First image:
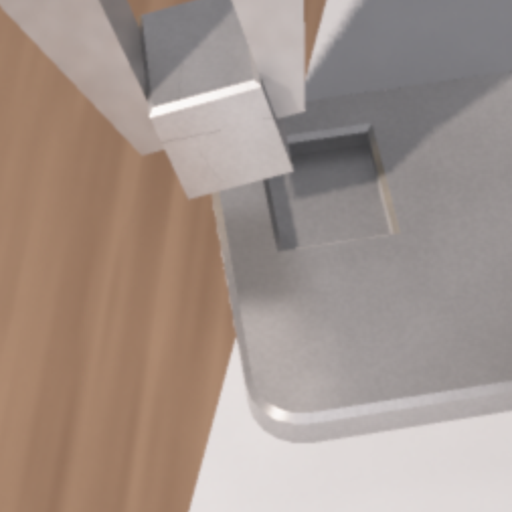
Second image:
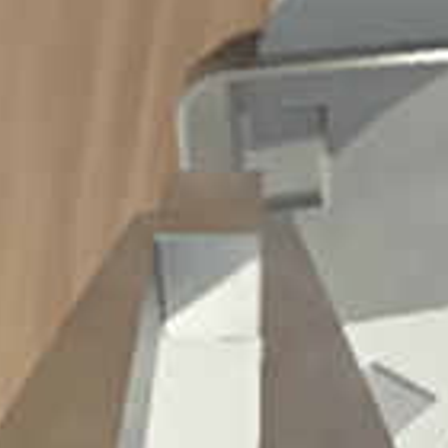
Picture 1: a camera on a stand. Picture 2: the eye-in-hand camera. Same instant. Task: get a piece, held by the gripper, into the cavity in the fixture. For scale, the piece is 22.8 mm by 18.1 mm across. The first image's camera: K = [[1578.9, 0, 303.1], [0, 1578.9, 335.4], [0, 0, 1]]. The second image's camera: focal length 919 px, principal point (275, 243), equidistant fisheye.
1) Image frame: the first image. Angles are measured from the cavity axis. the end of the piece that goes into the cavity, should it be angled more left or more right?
left
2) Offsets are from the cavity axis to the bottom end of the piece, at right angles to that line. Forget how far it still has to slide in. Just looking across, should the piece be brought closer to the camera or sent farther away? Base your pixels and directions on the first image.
farther away
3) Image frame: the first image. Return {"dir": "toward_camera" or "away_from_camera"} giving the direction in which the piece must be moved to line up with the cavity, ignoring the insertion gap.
{"dir": "away_from_camera"}
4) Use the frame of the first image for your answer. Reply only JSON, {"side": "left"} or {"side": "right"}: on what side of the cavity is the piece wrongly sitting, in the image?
{"side": "left"}
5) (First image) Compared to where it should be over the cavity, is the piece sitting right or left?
left
